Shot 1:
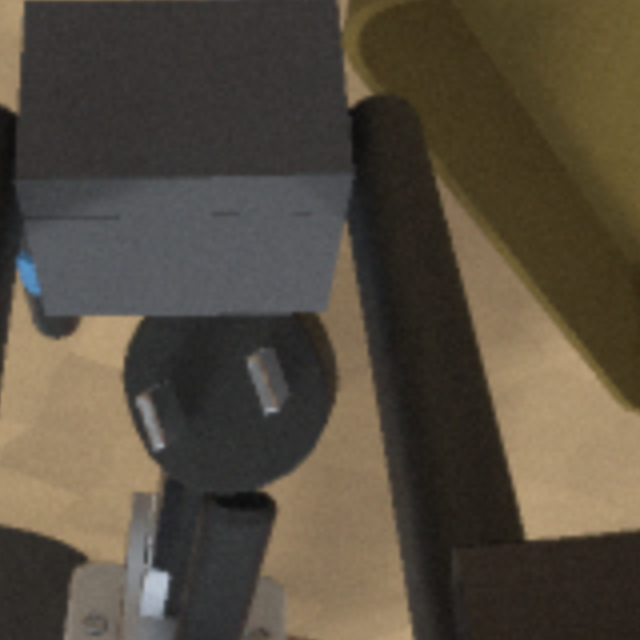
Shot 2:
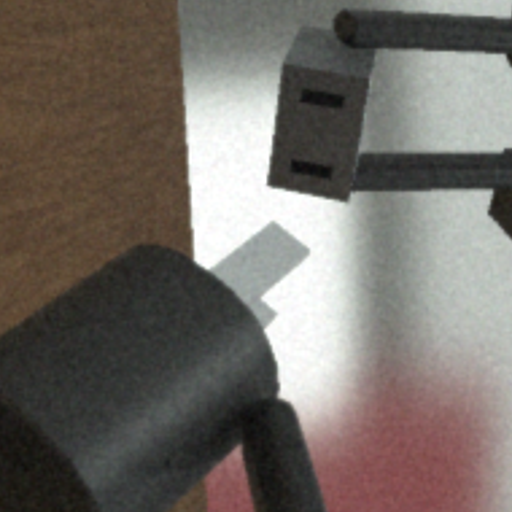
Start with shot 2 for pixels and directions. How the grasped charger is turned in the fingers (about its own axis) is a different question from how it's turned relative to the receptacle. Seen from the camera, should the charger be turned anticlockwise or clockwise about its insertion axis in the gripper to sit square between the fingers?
Anticlockwise

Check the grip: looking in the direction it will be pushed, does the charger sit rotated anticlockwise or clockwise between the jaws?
It sits rotated clockwise between the jaws.

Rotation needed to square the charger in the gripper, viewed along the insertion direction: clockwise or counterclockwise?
Counterclockwise

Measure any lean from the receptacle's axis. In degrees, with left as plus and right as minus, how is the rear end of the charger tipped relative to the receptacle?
+23°

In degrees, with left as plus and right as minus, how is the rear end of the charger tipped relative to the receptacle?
+23°

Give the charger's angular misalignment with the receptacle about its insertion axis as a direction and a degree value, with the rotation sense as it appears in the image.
clockwise 17 deg

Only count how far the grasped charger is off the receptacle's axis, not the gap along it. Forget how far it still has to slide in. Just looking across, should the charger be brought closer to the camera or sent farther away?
closer

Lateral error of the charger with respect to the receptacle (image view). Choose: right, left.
Right

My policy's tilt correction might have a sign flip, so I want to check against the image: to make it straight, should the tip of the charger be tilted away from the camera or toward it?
The tip should be tilted away from the camera.

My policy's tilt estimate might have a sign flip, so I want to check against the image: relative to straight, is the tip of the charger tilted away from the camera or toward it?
The tip is tilted toward the camera.

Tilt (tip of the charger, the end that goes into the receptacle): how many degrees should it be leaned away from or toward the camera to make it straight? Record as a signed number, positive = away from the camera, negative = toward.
12°
